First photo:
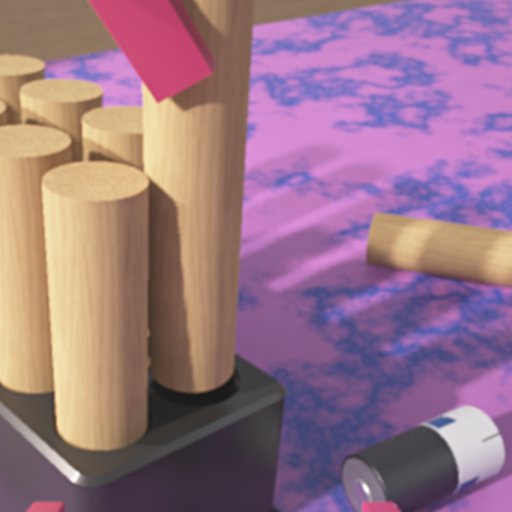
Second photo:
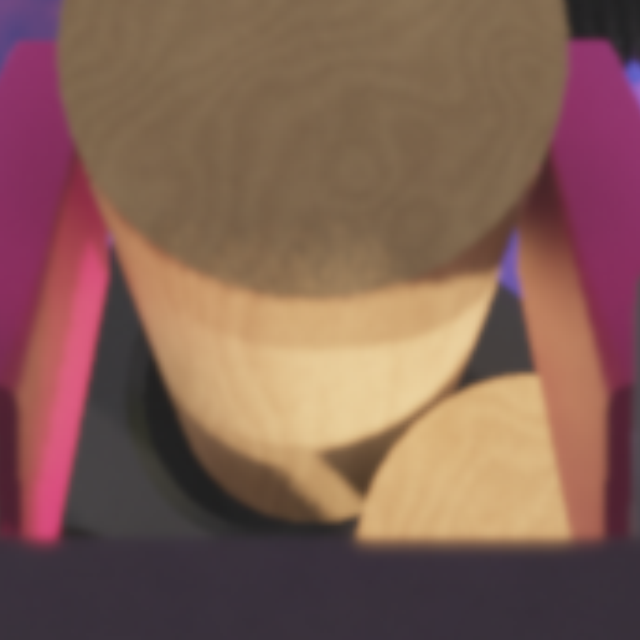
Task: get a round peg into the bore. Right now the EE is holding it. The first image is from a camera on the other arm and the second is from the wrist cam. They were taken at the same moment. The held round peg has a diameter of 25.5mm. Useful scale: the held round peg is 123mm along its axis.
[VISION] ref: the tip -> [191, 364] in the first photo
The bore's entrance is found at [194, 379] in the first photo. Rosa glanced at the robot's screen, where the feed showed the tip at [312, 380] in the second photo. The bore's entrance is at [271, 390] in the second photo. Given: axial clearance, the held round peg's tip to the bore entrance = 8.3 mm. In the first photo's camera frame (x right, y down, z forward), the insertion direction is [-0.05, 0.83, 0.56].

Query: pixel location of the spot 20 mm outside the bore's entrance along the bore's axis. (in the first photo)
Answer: [196, 323]
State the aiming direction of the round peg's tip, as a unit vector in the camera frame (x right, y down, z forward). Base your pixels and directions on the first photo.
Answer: [-0.03, 0.77, 0.64]
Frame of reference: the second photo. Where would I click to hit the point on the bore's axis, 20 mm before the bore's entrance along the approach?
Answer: [246, 360]
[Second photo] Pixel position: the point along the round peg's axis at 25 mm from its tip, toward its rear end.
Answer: [312, 339]
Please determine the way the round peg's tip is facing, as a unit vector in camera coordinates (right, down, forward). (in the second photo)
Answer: [0.00, 0.39, 0.92]
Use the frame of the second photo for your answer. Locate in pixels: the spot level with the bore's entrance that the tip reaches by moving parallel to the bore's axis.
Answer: [321, 391]
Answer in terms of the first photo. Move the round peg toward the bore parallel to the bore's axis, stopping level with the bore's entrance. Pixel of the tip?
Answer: [190, 387]
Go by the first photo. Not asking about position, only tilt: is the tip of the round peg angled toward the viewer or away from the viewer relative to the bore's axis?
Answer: away
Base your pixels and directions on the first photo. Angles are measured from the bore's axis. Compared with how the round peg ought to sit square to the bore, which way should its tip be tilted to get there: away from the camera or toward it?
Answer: Toward it
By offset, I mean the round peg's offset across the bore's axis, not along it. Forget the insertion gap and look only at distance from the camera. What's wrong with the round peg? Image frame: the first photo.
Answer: Too close to the camera.
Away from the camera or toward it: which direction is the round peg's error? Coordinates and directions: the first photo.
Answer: Toward the camera.
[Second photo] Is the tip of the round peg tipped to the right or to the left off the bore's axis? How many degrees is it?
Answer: 6° left
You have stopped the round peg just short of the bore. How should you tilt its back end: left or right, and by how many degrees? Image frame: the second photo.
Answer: Left, 6°
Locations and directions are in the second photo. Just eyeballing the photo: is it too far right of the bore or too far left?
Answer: It's too far right.
